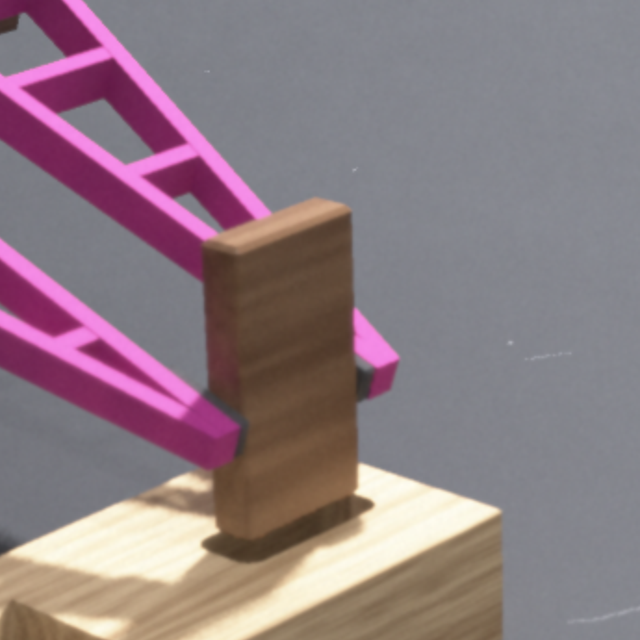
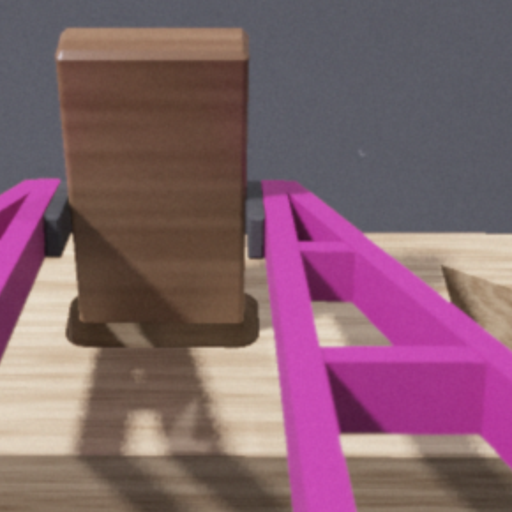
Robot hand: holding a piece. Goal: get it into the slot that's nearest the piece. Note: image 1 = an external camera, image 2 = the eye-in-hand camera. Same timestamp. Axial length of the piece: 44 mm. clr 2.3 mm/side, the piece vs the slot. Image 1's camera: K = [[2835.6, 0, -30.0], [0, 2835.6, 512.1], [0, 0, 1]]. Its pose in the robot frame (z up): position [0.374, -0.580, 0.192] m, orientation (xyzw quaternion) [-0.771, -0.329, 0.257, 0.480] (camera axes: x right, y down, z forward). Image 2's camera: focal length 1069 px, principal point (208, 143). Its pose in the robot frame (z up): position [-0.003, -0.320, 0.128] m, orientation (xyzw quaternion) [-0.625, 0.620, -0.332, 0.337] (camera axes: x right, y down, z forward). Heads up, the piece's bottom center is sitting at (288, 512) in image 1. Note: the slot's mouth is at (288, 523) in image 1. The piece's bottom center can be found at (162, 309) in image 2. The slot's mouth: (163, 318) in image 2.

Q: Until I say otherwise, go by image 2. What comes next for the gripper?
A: It's lined up and straight, so guide it straight in.
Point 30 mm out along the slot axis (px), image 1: (281, 329)
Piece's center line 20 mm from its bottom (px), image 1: (283, 383)
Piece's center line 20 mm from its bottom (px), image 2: (158, 197)
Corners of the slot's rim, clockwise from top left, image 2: (72, 290), (257, 291), (260, 348), (62, 347)
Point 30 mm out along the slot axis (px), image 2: (157, 147)
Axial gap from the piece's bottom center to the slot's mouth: 1.8 mm
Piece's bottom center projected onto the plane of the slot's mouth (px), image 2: (163, 318)
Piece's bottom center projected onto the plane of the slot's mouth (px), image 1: (288, 523)
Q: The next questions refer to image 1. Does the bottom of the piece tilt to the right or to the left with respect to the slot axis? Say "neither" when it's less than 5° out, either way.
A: neither
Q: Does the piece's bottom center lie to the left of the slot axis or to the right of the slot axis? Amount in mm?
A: 0.0 mm
